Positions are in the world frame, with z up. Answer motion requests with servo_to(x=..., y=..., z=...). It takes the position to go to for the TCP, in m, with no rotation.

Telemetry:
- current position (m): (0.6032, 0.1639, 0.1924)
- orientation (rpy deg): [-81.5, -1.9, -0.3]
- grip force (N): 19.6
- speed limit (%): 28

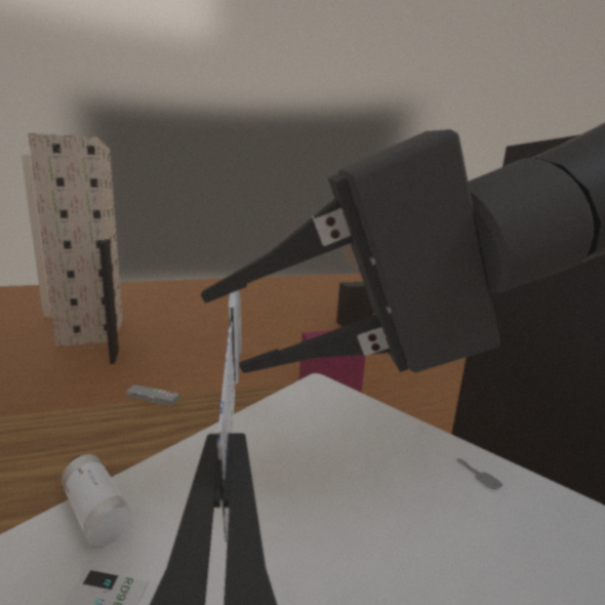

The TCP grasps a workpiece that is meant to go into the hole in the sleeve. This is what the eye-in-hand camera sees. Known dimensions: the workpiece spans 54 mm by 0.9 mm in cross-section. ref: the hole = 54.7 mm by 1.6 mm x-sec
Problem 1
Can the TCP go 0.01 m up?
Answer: servo_to(x=0.6032, y=0.1639, z=0.2024)
